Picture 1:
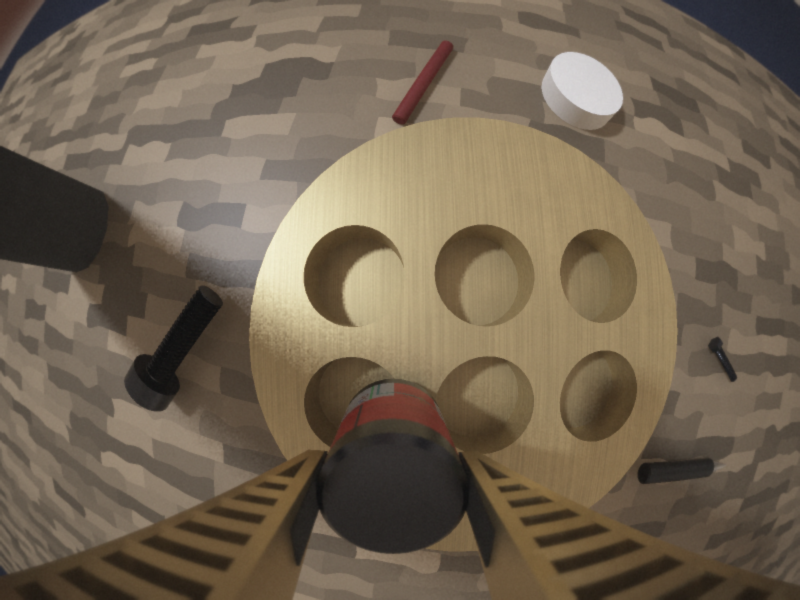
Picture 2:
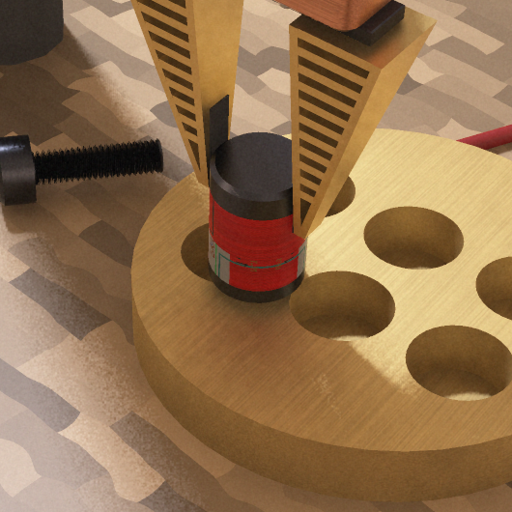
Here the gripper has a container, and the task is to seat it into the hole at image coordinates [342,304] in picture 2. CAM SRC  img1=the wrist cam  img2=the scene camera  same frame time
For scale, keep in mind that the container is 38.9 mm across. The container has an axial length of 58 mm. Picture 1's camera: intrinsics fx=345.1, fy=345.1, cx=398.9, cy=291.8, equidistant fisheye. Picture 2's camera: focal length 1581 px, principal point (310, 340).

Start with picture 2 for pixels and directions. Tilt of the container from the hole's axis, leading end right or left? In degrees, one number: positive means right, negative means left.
0

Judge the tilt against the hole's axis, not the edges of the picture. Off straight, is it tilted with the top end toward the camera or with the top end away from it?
Top toward

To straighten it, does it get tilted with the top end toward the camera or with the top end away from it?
Top away

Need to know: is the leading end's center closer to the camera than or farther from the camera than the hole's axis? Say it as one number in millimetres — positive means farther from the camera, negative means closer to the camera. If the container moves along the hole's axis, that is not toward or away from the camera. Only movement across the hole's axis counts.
+15
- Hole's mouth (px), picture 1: (485, 406)
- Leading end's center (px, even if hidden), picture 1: (393, 423)
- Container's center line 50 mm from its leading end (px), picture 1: (392, 488)
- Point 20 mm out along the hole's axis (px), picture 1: (497, 420)
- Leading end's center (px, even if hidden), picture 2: (256, 271)
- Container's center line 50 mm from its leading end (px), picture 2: (260, 178)
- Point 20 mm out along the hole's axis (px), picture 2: (345, 266)
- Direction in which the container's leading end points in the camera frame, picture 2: [-0.06, 0.67, 0.74]
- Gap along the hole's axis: 2 mm
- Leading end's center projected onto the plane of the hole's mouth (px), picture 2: (256, 274)
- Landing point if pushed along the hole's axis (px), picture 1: (393, 422)

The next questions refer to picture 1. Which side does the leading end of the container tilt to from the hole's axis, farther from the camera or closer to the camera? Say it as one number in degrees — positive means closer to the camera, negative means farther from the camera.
+5

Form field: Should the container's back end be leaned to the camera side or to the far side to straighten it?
The back end should be leaned 5° to the camera side.
